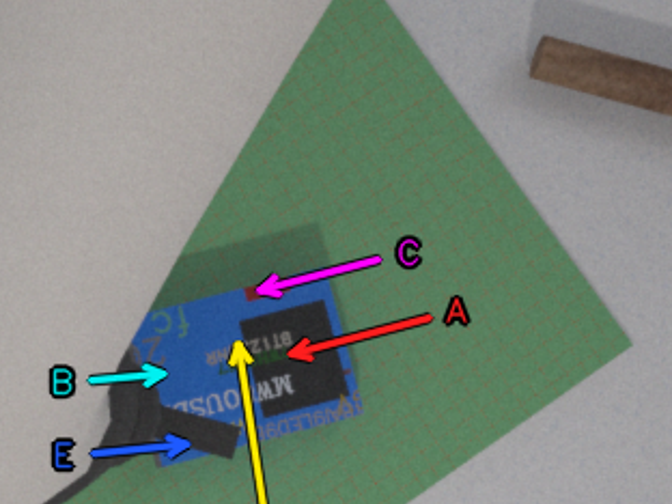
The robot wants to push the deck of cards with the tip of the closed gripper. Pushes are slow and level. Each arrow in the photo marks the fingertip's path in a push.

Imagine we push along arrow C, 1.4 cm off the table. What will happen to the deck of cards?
It slides, and turns counterclockwise by about 25° (seen from above).
